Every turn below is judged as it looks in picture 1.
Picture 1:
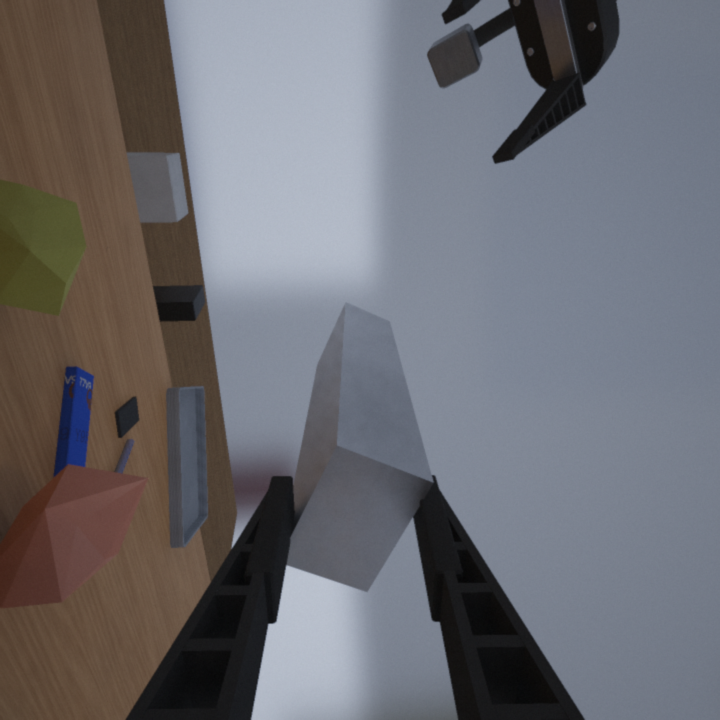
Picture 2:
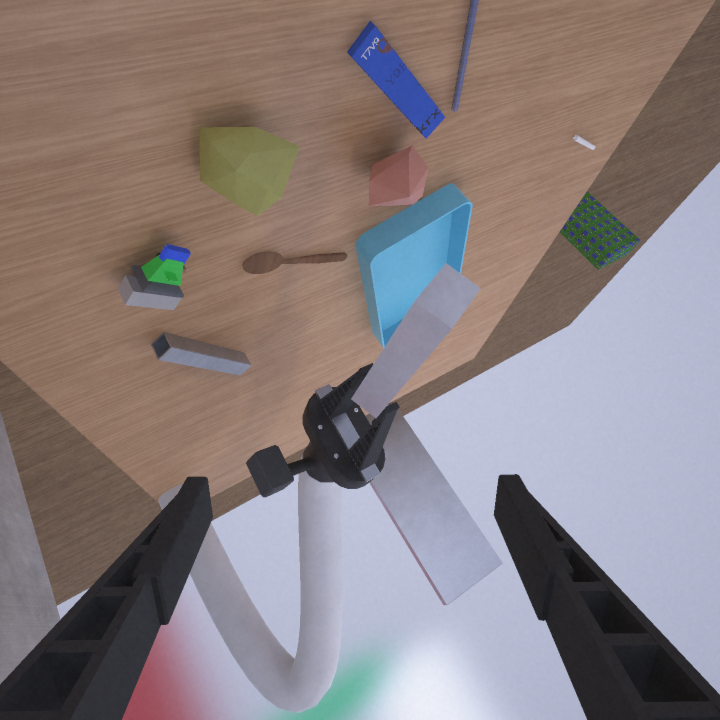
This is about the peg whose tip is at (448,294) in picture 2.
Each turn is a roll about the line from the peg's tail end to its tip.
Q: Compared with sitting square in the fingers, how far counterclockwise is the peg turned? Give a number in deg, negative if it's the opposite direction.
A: -24.4
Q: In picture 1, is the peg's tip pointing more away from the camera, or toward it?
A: Away
